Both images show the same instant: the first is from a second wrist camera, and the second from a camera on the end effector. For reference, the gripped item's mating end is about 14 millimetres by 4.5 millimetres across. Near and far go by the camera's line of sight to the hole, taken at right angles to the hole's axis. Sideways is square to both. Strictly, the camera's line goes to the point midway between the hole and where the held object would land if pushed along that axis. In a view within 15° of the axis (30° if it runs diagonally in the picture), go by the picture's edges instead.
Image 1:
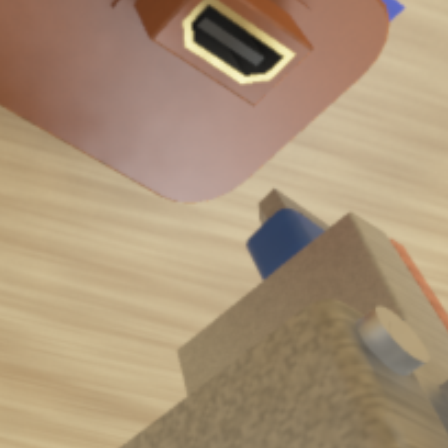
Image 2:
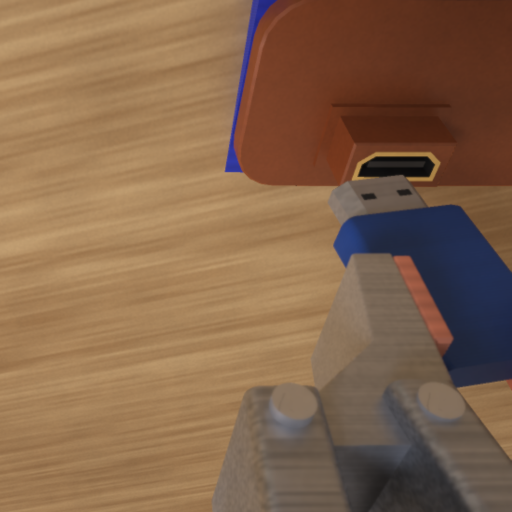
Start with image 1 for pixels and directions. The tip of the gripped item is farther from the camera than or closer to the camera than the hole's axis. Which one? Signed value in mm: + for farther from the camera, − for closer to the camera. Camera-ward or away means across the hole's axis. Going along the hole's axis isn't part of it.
+16.7
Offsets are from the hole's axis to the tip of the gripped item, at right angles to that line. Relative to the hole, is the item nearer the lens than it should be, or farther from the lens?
Farther
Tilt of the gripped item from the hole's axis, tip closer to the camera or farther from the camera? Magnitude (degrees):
11 degrees farther
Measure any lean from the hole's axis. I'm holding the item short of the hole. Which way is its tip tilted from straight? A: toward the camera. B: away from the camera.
B
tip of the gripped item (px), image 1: (300, 226)
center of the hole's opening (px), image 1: (233, 45)
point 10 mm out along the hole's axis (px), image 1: (257, 85)
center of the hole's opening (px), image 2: (397, 166)
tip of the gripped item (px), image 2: (369, 187)
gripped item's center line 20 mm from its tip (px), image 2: (430, 277)
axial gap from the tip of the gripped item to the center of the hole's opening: 19.0 mm
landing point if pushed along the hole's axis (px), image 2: (337, 125)
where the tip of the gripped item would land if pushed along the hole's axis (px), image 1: (254, 142)
